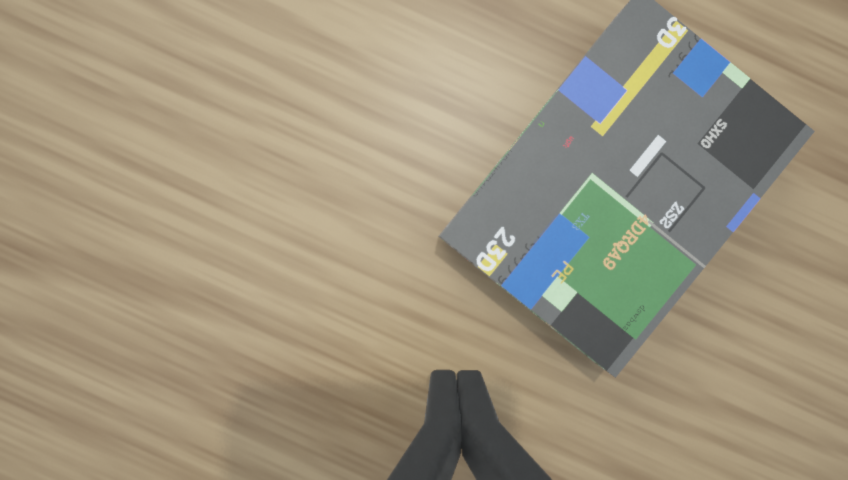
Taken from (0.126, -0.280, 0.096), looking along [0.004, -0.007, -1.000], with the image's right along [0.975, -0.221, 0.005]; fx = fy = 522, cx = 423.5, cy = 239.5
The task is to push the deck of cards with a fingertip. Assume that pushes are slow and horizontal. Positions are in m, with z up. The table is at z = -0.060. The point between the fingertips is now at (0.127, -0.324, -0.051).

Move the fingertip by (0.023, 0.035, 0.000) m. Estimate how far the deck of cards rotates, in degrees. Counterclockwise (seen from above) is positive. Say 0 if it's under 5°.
-9
